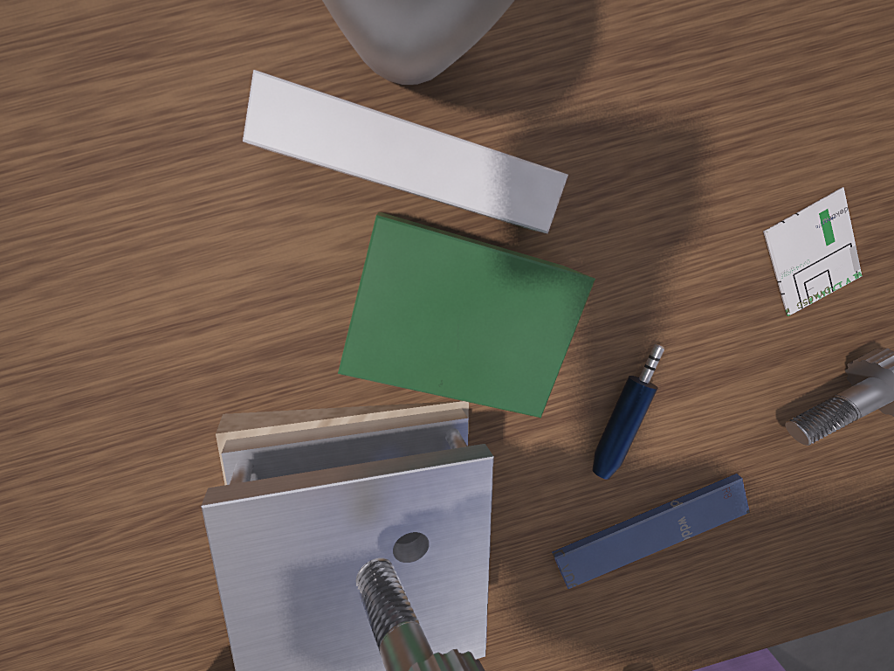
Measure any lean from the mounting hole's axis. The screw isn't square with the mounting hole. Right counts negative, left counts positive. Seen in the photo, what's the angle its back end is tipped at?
-10.9°
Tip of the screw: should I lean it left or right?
Right.
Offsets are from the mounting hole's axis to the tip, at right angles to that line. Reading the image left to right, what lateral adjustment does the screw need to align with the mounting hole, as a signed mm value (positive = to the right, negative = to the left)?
+10.9 mm
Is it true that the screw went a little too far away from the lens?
No
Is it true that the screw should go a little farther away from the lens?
Yes
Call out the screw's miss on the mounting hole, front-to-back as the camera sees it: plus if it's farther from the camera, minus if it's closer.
-6.6 mm
